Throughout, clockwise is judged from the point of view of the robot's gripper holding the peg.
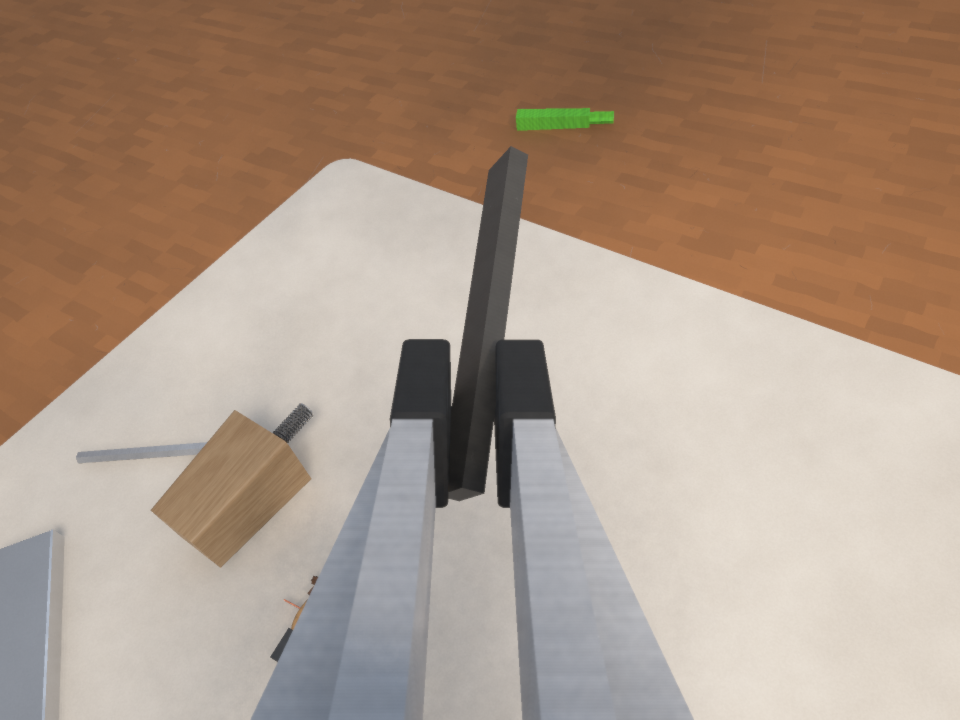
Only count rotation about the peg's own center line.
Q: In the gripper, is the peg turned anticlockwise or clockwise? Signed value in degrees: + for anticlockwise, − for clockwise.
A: -28
